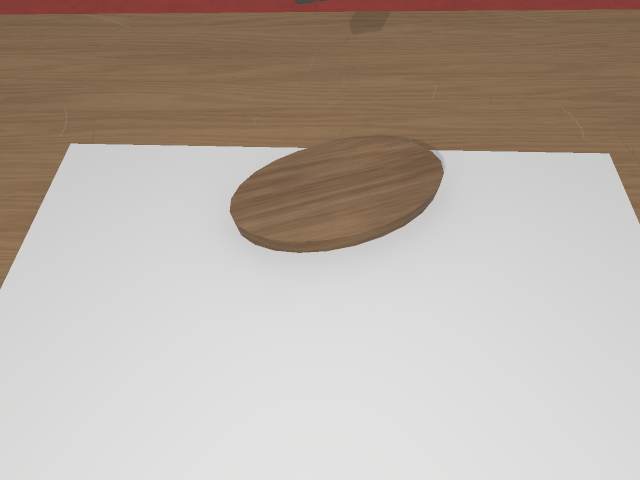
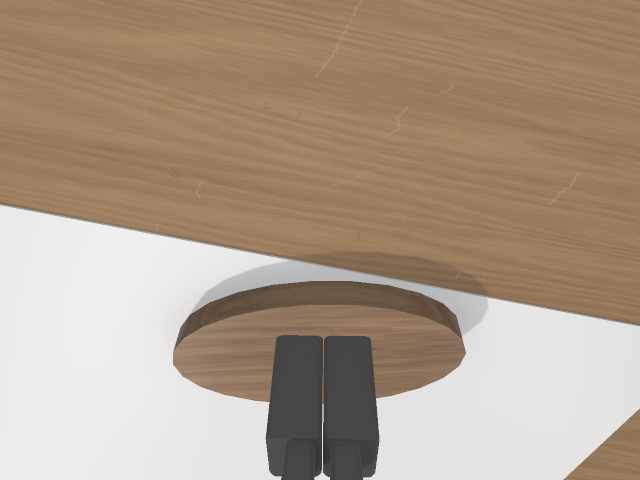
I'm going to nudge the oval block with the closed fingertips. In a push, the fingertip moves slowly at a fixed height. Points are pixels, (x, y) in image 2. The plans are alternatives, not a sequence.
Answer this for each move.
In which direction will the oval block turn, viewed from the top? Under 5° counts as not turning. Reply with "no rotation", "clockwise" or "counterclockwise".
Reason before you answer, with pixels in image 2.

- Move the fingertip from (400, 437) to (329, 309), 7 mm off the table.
Center of mass: (317, 346)
Looking along the push, its line passes 12 mm right of the center of mass.
Pushing on the right turns it counterclockwise.
Answer: counterclockwise

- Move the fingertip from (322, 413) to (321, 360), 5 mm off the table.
Center of mass: (317, 346)
Looking along the push, its line passes 2 mm right of the center of mass.
That leaves almost no lever to turn it.
Answer: no rotation

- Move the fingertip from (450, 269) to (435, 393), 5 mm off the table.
Center of mass: (317, 346)
Looking along the push, its line passes 48 mm left of the center of mass.
Pushing on the left turns it clockwise.
Answer: clockwise

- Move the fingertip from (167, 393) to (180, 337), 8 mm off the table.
Center of mass: (317, 346)
Looking along the push, its line passes 51 mm left of the center of mass.
Pushing on the left turns it clockwise.
Answer: clockwise

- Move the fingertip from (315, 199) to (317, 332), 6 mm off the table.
Center of mass: (317, 346)
The line of the push goes through the center of mass.
That leaves almost no lever to turn it.
Answer: no rotation
